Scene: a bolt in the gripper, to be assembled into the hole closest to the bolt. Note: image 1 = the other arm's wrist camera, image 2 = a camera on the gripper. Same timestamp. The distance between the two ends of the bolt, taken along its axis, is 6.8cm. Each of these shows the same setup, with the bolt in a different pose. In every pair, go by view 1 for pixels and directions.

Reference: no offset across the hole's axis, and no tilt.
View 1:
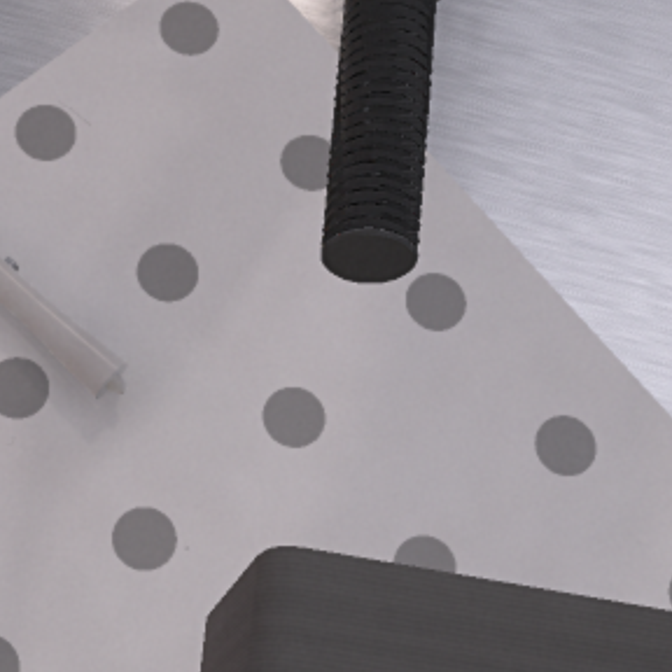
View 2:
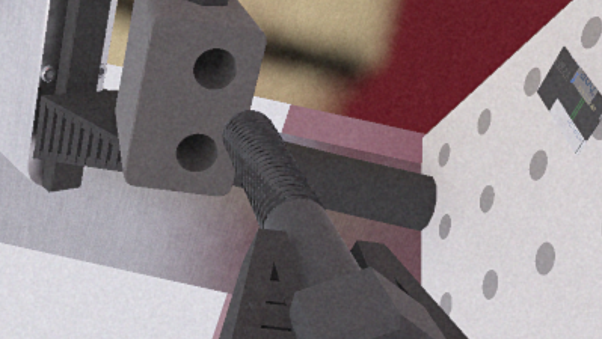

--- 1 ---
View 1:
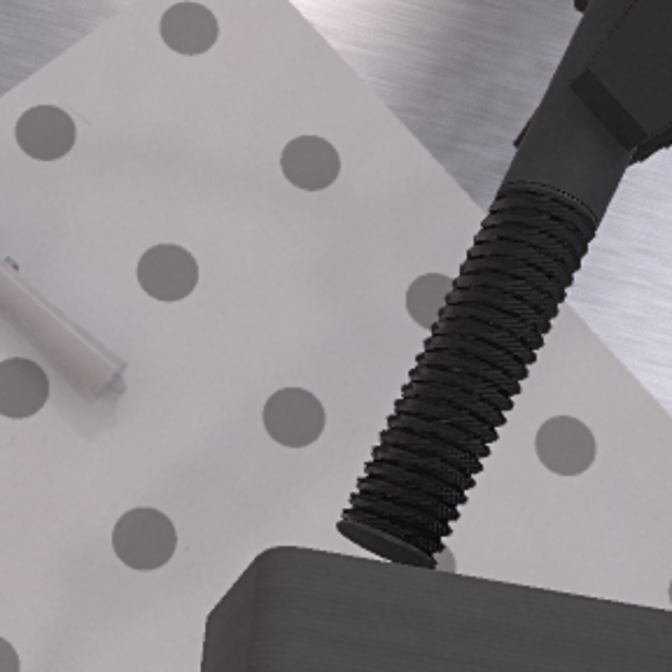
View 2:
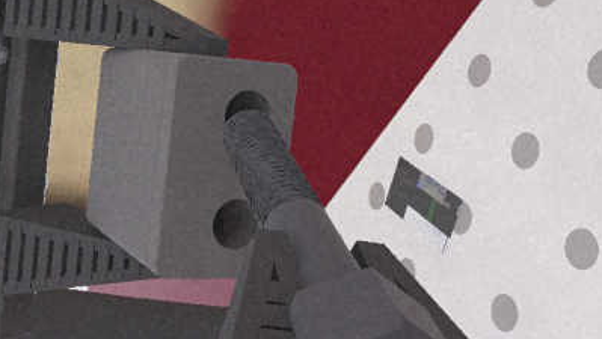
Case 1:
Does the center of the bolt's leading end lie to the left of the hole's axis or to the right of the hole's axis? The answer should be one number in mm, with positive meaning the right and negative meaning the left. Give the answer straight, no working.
3.5
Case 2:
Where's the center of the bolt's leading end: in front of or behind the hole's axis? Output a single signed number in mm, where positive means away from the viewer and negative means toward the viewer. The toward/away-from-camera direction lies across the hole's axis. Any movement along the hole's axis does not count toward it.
-2.0
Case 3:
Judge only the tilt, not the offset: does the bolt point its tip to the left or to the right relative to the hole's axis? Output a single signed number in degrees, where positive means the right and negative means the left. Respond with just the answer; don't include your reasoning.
-21
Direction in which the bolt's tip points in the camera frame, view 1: [-0.45, 0.89, -0.07]

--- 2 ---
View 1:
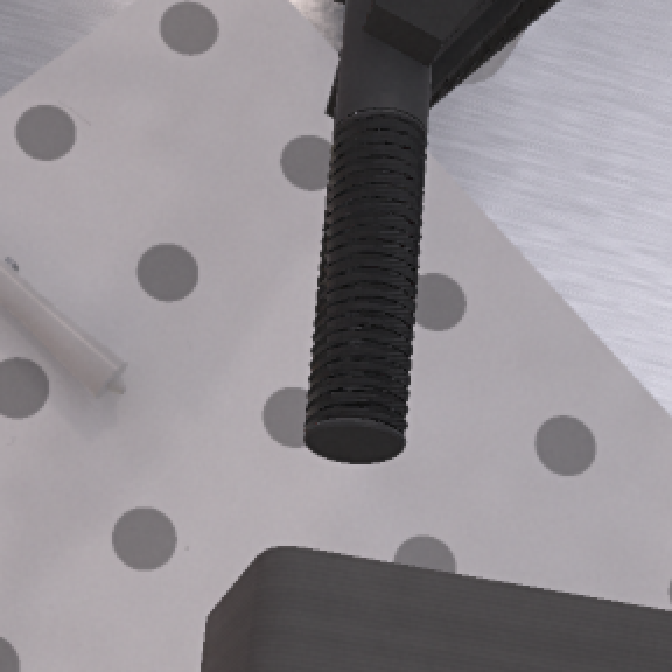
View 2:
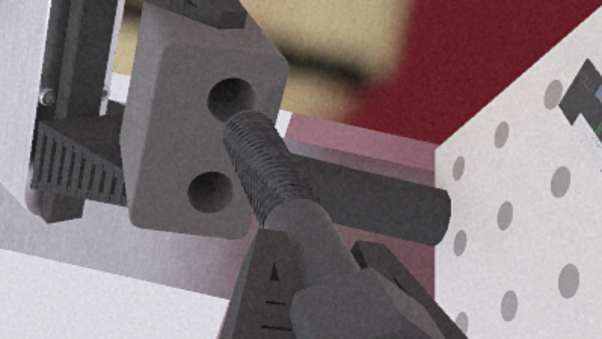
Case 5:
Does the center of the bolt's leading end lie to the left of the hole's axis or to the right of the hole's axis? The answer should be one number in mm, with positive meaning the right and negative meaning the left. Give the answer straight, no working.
0.1
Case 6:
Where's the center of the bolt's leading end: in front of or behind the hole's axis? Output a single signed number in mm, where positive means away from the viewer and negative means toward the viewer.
0.0
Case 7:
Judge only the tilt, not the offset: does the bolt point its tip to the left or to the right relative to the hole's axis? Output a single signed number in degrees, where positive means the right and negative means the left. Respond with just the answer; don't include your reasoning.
0
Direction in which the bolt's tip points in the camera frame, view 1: [-0.14, 0.94, -0.31]
